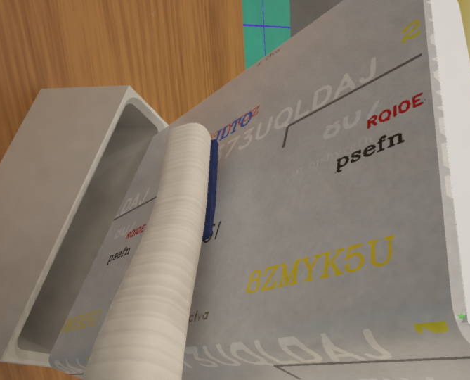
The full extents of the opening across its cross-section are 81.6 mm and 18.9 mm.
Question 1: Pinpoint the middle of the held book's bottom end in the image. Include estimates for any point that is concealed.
[133, 241]

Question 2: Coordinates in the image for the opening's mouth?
[102, 223]

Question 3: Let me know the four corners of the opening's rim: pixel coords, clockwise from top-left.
[132, 99], [164, 130], [70, 358], [17, 350]

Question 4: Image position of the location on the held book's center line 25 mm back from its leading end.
[182, 220]

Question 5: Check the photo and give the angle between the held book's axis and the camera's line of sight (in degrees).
33°

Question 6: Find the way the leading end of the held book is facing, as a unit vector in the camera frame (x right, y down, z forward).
[-0.69, 0.30, 0.65]

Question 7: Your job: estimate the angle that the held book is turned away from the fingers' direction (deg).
80°

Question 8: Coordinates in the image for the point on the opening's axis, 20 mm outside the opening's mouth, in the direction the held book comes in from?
[149, 232]

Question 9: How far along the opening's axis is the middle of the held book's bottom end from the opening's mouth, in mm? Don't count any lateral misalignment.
12 mm

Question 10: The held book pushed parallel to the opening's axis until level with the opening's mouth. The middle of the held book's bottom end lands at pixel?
[107, 235]

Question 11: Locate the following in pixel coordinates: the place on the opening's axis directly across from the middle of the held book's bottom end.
[129, 228]

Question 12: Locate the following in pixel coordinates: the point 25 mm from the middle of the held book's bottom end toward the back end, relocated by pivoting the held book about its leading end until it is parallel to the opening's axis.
[199, 255]

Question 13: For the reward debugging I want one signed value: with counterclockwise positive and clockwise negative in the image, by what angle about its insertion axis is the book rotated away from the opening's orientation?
-11°

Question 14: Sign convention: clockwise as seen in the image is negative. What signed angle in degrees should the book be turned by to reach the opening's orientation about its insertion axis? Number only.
11

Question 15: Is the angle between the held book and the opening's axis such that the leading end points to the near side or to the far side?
Far side

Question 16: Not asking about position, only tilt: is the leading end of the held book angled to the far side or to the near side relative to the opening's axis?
Far side

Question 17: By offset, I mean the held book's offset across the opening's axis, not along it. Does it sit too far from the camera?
Yes.

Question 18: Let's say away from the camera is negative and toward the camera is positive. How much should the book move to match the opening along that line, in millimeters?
+3 mm

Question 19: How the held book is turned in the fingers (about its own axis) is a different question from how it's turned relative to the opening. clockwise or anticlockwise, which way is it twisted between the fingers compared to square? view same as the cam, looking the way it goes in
clockwise

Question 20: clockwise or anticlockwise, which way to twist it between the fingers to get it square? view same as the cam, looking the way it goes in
anticlockwise

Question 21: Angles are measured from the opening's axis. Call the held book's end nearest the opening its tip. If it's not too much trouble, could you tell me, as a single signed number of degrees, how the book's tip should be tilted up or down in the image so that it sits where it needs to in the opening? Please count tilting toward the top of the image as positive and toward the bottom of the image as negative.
+20°

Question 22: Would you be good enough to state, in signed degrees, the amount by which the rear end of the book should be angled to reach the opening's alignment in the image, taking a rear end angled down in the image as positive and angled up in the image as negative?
+20°
